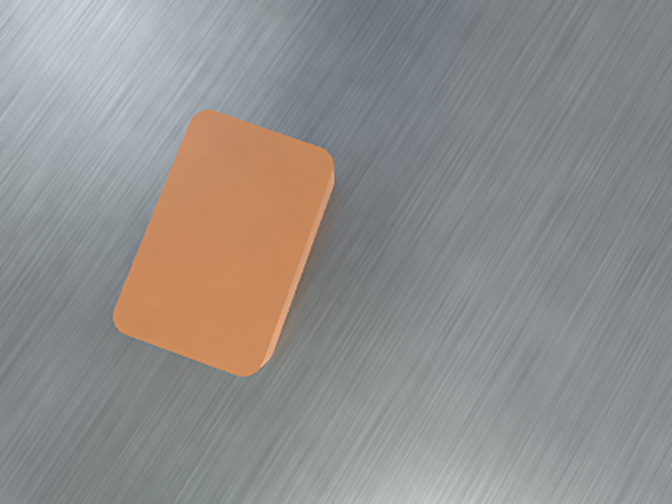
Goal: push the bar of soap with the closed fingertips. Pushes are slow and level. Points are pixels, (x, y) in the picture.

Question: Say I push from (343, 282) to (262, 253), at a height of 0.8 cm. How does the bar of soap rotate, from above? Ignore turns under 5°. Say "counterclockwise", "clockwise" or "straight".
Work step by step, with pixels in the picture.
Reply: In the picture, it goes mostly left.
The center of mass is at (233, 242).
The push's line passes through the center of mass.
Pushing left, through the center of mass, slides it with almost no turn.
Answer: straight
